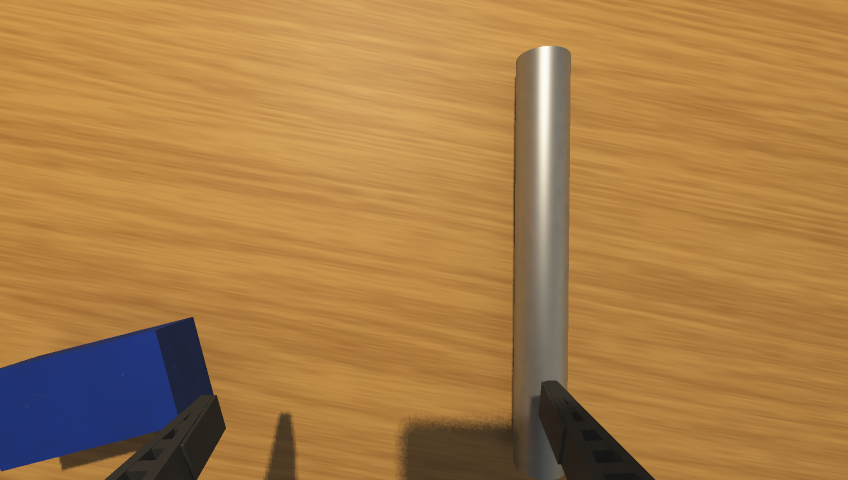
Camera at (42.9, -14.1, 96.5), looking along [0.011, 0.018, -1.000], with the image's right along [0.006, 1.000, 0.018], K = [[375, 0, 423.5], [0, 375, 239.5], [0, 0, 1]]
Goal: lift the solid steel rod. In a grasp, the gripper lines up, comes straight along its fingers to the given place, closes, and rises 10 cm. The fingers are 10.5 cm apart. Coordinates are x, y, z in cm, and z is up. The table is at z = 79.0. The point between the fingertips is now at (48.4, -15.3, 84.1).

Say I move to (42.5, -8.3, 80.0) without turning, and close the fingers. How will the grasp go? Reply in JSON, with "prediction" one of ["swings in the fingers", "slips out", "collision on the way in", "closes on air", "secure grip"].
{"prediction": "secure grip"}

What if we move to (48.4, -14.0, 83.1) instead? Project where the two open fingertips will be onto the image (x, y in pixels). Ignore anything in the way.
(273, 397) and (566, 385)

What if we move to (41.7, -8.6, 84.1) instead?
(424, 204) and (738, 194)
